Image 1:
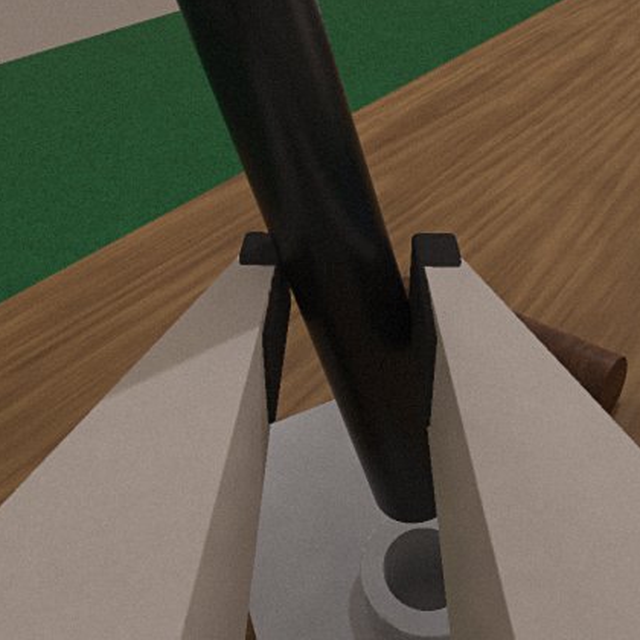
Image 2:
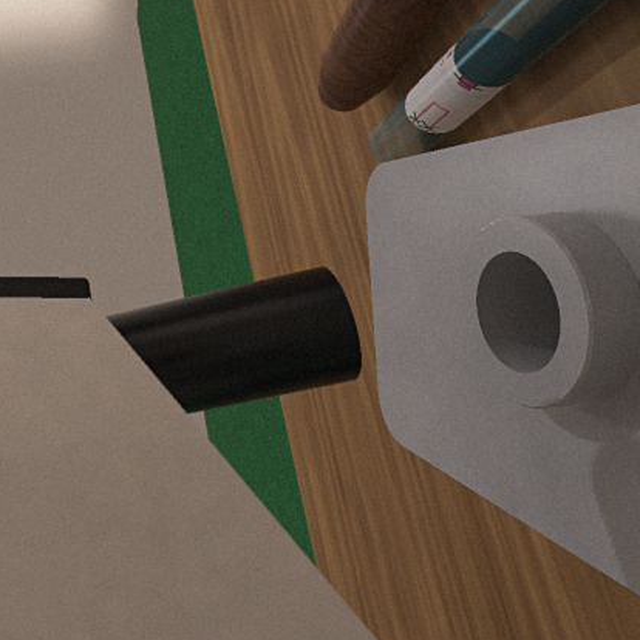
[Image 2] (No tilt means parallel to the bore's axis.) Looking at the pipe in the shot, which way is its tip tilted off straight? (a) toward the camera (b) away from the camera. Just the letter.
a
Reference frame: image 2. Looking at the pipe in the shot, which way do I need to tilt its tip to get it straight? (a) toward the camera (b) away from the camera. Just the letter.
b
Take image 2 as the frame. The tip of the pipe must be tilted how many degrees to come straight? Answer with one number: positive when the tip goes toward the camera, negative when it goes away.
-5°
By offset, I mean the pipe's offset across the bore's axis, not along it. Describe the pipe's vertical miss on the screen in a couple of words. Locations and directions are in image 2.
Too far up
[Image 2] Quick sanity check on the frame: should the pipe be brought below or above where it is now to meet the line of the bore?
Below
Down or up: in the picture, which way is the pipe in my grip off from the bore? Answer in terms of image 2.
up
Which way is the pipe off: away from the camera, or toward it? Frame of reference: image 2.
away
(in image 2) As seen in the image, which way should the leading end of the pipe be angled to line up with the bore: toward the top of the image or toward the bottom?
bottom
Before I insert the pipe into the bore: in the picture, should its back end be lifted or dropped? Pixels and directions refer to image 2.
Lifted
